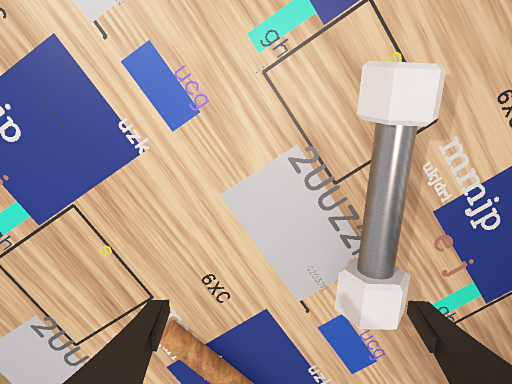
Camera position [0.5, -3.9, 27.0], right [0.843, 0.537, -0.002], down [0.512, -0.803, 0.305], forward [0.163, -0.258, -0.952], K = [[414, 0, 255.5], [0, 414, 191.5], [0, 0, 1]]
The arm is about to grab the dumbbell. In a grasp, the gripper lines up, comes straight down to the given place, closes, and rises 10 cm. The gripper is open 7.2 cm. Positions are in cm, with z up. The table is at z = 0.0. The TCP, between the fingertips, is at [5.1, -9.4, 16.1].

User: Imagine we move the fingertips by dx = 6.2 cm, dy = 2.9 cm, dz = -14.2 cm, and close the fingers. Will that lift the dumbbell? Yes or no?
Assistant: Yes
